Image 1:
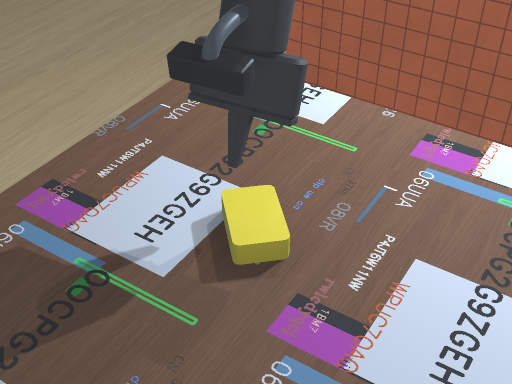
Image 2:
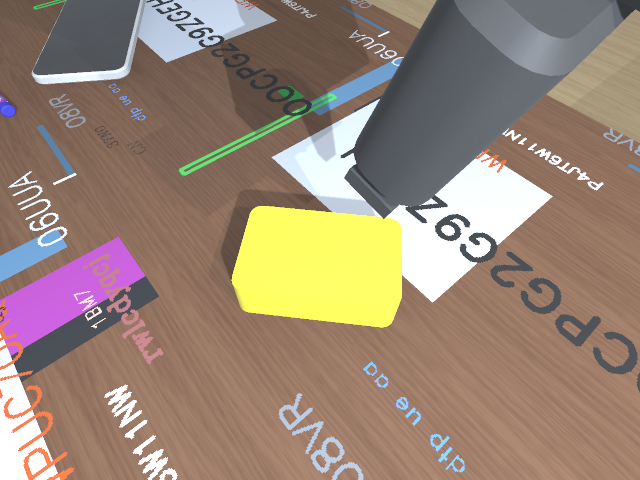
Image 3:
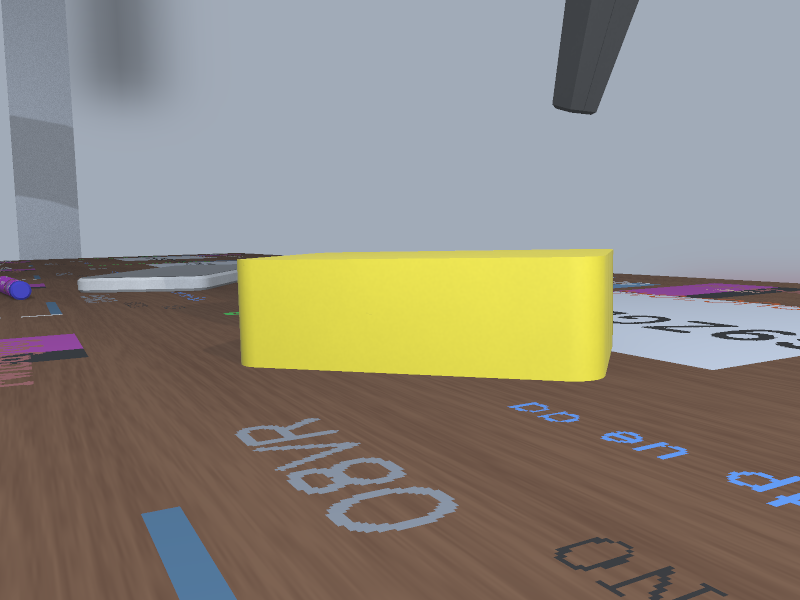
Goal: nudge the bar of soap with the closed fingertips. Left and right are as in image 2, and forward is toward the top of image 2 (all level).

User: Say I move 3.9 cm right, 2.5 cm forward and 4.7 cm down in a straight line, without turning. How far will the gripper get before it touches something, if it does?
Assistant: All the way
